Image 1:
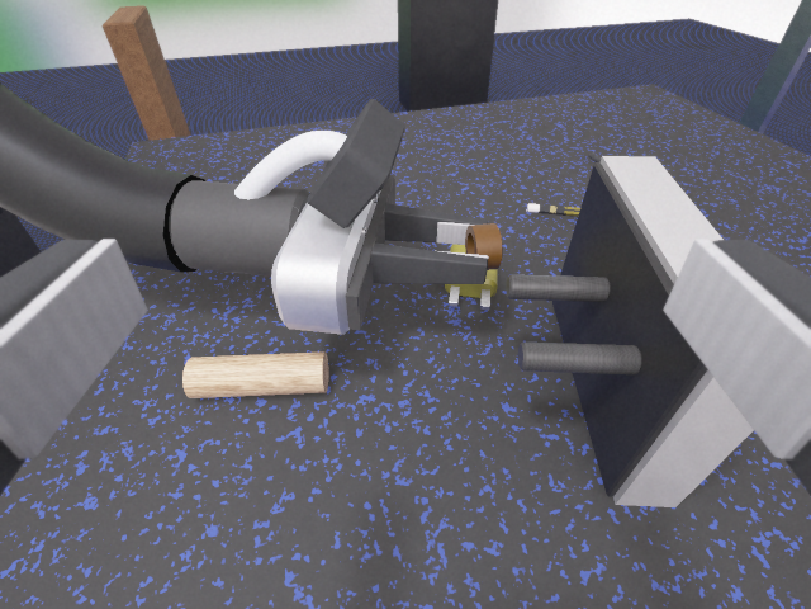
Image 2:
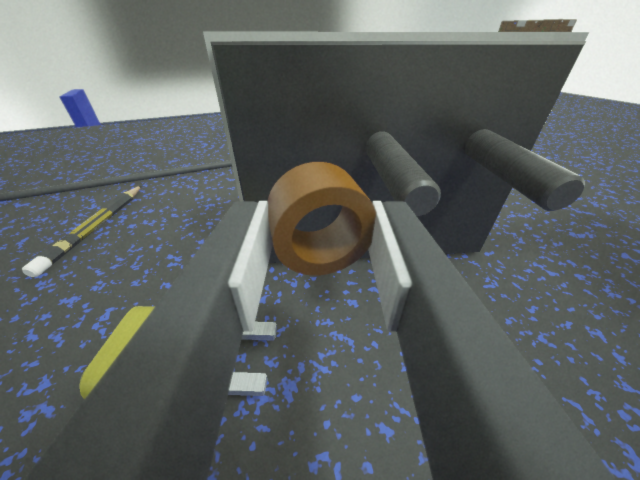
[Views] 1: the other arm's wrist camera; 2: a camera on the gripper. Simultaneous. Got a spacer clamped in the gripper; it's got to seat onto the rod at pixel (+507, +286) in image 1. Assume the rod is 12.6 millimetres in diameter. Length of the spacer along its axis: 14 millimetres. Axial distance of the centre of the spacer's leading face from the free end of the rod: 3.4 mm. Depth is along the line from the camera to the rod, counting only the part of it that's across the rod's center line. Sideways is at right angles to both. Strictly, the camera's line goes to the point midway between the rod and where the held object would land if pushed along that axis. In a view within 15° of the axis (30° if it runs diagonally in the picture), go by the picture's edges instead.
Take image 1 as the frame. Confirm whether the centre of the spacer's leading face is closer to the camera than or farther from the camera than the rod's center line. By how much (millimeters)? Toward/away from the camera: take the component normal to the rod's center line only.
Farther, 24.4 mm

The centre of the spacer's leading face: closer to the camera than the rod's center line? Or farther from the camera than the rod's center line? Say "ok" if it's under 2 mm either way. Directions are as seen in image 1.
Farther

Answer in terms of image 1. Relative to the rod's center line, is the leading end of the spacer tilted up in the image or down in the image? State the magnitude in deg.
Up, 6°

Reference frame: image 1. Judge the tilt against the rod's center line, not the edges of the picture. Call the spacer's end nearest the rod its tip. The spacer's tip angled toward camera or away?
away

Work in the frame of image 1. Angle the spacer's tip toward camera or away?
toward
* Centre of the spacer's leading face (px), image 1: x=495, y=246
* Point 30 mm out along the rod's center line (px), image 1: x=448, y=285
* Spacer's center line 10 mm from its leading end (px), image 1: x=477, y=247
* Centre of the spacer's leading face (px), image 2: x=313, y=206
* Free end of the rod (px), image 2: x=421, y=201
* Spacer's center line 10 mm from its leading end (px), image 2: x=323, y=226
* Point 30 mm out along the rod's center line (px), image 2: x=475, y=273
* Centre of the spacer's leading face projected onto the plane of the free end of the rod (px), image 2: x=312, y=200
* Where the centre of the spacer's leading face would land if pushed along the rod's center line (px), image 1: x=501, y=246
